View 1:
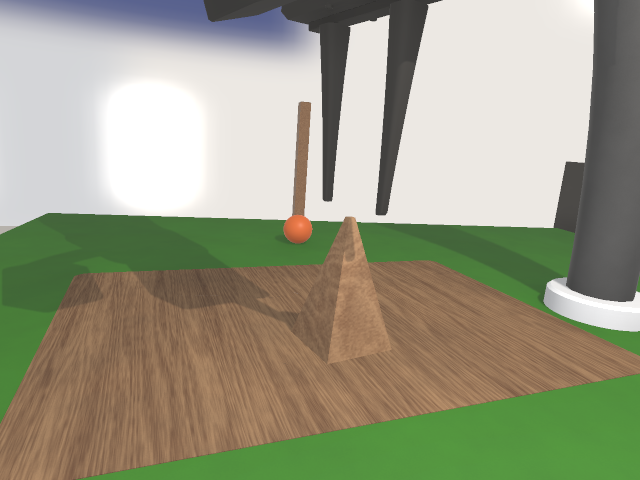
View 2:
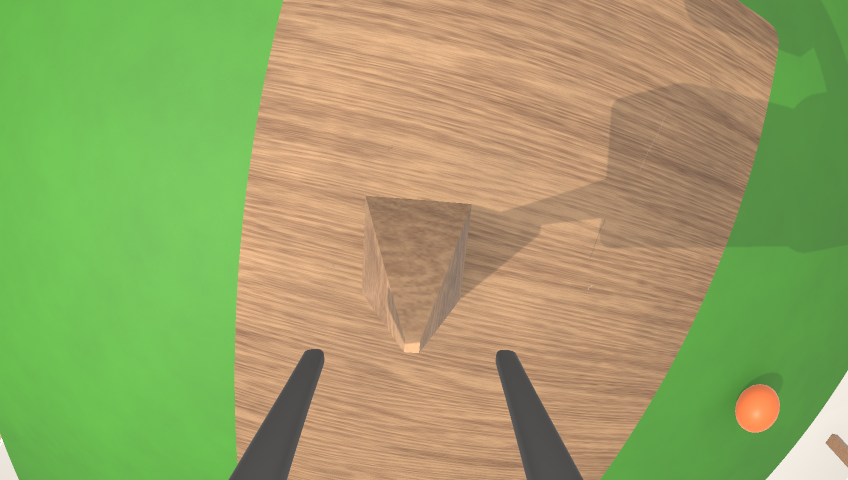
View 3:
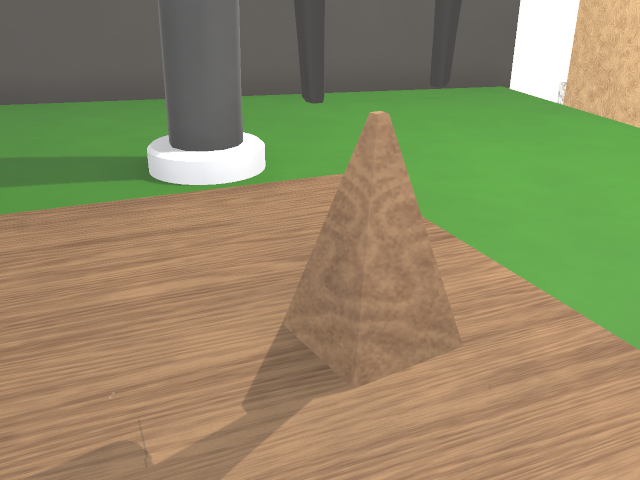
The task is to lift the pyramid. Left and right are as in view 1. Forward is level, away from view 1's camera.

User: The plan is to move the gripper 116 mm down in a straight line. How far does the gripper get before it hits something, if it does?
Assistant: About 95 mm
